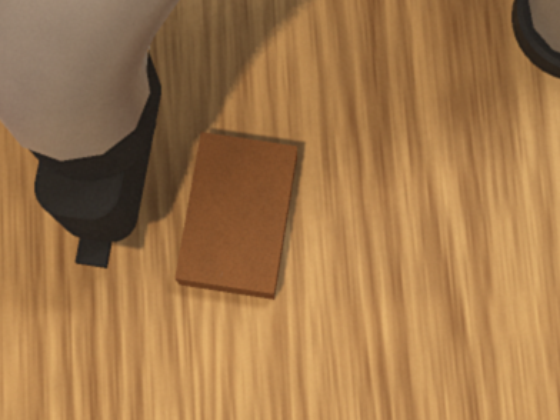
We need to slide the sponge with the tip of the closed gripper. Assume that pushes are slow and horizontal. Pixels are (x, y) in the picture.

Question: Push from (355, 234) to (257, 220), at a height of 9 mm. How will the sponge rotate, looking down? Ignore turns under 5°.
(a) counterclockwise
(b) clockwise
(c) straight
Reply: c
